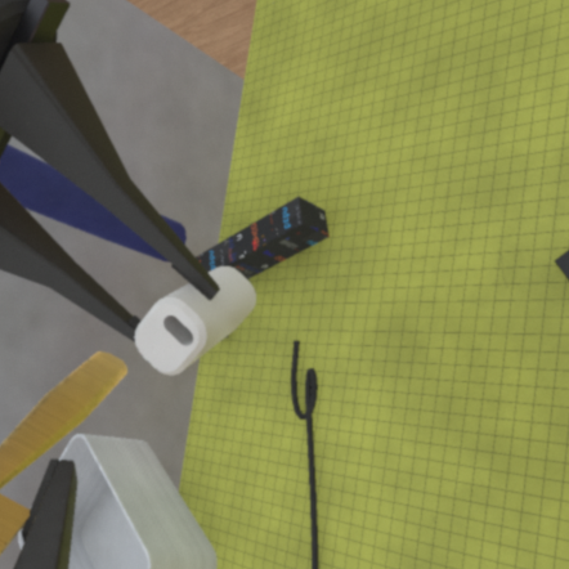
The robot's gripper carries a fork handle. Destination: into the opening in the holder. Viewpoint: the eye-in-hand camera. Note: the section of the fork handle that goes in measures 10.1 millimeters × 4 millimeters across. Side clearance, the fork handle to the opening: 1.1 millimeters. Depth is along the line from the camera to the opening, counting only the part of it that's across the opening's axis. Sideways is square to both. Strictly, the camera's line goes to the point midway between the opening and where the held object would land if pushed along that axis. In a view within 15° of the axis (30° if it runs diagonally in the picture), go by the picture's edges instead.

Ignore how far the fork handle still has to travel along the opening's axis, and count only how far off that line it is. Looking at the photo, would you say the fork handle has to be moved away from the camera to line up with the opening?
Yes
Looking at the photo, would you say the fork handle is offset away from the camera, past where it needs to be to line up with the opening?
No
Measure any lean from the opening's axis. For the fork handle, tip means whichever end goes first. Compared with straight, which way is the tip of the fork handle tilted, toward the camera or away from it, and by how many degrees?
Away from the camera, 18°
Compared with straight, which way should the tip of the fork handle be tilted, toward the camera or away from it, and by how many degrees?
Toward the camera, 18°
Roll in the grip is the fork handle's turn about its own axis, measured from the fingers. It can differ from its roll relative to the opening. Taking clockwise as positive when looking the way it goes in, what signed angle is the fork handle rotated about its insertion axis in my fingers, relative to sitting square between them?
29°
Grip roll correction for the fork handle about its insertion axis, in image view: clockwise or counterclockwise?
counterclockwise
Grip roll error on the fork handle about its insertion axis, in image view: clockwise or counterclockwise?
clockwise
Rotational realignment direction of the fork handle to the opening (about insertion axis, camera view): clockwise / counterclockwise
clockwise
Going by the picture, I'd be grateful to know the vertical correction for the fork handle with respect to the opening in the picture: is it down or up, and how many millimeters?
Down, 3.0 mm
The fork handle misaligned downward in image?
No
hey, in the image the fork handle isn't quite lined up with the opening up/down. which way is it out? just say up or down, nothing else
up
